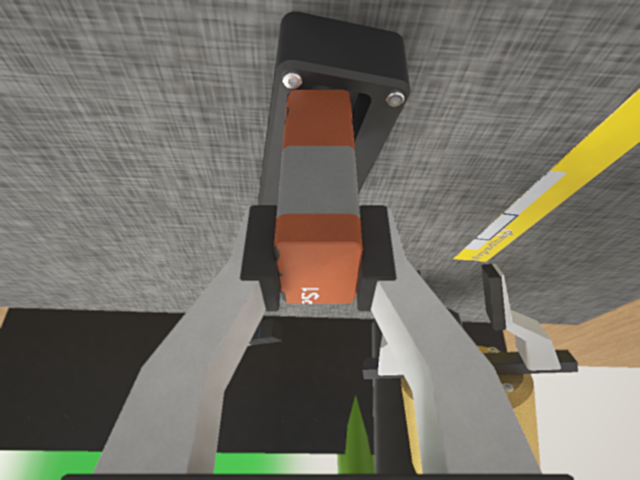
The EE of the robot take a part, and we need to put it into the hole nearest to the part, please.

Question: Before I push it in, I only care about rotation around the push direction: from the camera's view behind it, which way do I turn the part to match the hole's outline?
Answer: Clockwise
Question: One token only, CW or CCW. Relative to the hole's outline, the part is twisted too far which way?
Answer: CCW
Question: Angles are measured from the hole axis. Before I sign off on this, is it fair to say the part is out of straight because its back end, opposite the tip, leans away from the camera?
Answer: No
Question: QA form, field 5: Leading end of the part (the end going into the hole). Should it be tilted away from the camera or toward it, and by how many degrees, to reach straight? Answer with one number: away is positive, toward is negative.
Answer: -8°
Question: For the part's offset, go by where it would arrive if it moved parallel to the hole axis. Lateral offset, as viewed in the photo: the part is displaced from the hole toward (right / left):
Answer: Left
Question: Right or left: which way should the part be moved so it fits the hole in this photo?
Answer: right
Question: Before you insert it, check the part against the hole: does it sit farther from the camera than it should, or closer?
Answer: Closer
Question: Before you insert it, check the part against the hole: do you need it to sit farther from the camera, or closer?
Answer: Farther
